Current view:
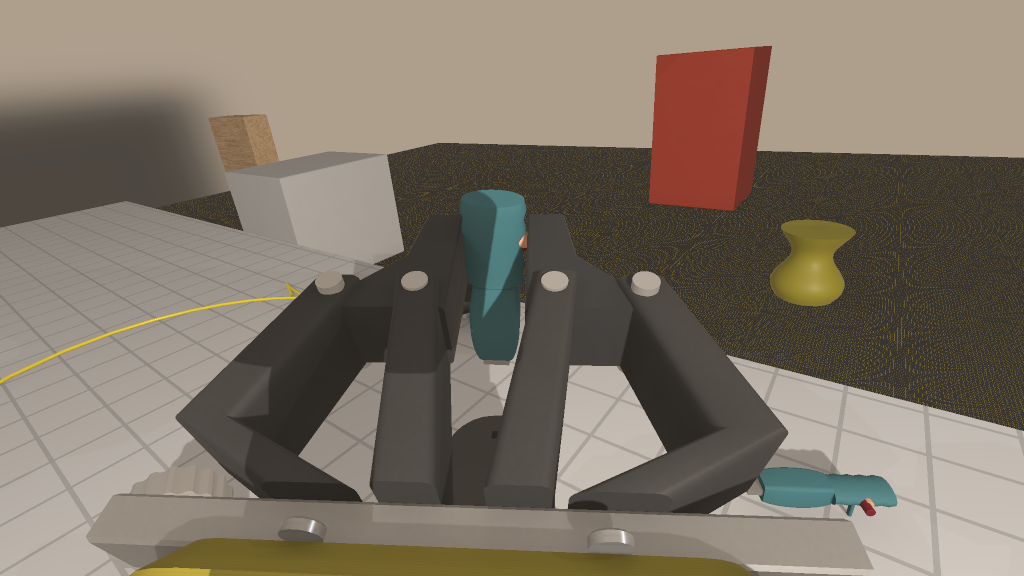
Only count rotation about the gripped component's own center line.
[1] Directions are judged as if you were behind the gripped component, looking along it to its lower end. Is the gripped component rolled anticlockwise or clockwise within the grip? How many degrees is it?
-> 0°
